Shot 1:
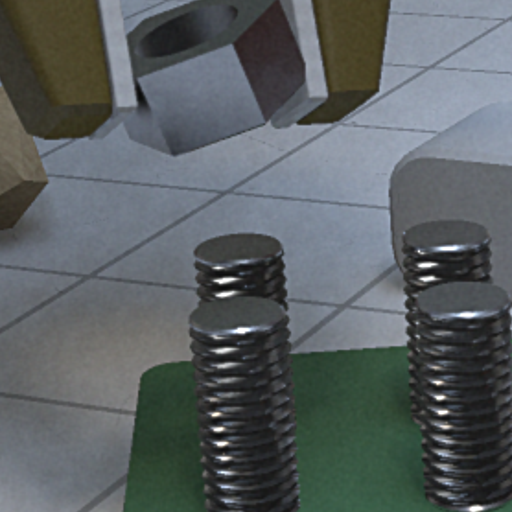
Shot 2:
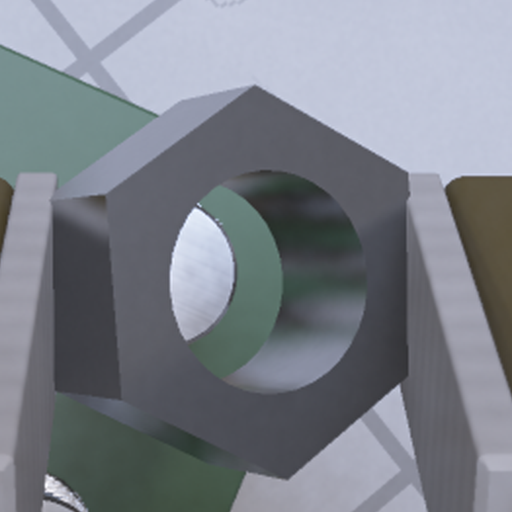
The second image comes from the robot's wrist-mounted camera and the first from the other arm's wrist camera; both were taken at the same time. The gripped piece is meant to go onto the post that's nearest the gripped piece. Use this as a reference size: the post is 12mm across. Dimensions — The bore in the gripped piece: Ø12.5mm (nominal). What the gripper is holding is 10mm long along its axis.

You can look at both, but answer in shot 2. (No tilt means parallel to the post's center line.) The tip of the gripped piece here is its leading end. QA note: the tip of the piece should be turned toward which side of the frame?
Right
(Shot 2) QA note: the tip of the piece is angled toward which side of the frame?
Left
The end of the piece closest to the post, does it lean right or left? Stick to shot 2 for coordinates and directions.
It leans left.
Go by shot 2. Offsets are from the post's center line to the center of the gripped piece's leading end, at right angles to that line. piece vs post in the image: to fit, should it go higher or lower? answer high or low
high
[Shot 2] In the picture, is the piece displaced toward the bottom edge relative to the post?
Yes
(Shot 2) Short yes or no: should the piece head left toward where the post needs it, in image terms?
No
